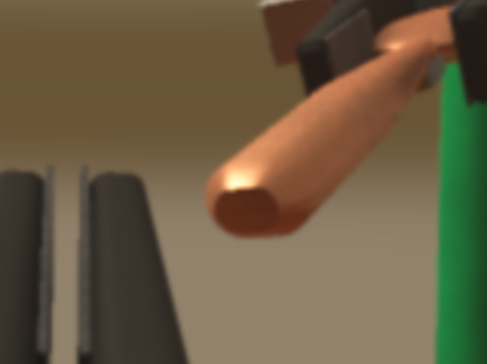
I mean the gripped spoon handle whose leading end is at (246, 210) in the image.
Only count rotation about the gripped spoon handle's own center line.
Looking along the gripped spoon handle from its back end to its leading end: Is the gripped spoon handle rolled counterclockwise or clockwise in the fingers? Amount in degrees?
Counterclockwise, 3 degrees
